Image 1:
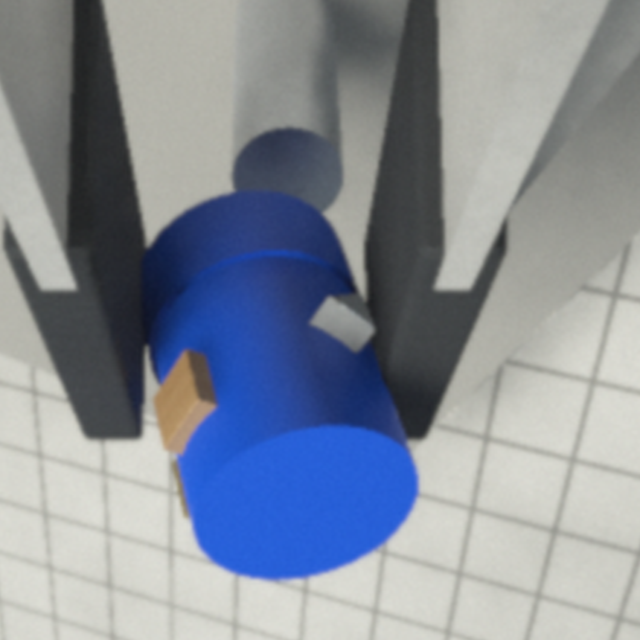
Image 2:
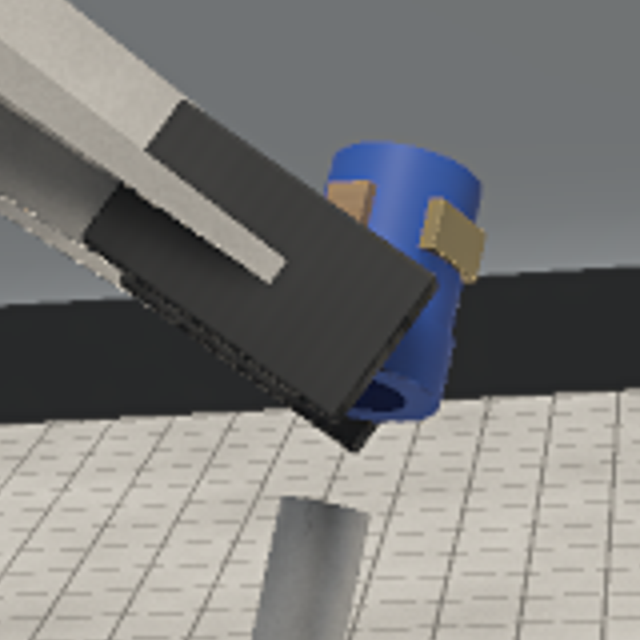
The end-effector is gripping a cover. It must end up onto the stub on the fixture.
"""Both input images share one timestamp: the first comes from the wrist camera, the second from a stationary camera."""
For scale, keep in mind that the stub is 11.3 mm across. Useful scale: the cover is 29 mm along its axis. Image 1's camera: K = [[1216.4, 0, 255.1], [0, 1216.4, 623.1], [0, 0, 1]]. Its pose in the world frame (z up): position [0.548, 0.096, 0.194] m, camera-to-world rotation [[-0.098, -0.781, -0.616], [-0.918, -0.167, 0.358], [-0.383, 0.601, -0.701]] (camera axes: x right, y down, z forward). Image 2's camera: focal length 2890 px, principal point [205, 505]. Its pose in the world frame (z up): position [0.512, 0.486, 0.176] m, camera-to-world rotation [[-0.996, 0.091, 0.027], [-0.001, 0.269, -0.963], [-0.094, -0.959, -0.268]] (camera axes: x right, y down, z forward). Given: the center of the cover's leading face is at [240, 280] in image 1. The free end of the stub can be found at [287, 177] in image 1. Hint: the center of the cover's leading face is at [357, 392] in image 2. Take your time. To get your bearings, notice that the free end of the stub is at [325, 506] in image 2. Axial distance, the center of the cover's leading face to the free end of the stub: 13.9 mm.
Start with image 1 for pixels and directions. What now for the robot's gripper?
Tilt the cover's back end 11 degrees left, pivoting on its leading end. Shift the cover 5 mm right and 1 mm closer to the camera. Then guide it straight on.
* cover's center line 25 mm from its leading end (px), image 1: [296, 473]
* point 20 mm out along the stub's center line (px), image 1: [290, 311]
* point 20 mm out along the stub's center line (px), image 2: [359, 347]
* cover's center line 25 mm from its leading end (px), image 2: [400, 205]
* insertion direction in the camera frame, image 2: [-0.21, 0.97, -0.08]
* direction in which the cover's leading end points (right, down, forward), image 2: [-0.23, 0.93, -0.27]
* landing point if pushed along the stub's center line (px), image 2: [333, 504]
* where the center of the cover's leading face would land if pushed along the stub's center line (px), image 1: [241, 190]
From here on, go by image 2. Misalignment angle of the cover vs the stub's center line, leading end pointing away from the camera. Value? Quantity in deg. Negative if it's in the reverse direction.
-11
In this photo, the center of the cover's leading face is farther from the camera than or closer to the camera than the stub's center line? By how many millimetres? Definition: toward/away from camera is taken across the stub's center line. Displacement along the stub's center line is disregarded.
closer, 5 mm
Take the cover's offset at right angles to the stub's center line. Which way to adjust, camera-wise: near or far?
Far.
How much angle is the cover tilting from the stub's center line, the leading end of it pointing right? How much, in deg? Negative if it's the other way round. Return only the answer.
-1
